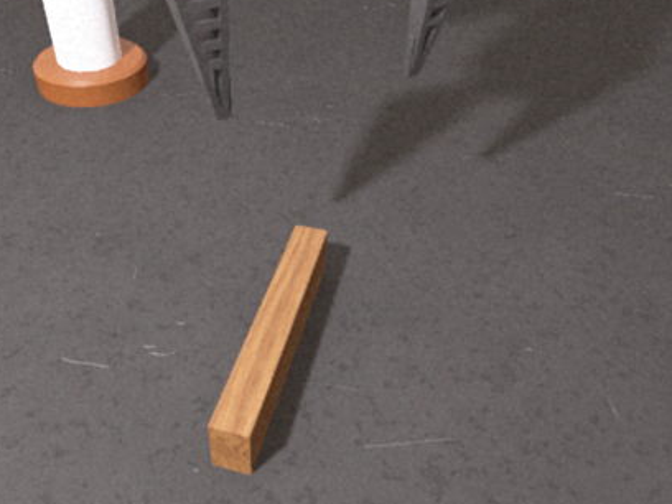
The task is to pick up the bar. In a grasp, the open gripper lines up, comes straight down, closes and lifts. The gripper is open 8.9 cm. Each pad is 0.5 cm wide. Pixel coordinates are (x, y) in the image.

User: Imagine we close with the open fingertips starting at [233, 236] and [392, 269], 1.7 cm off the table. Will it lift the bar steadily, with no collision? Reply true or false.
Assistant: true
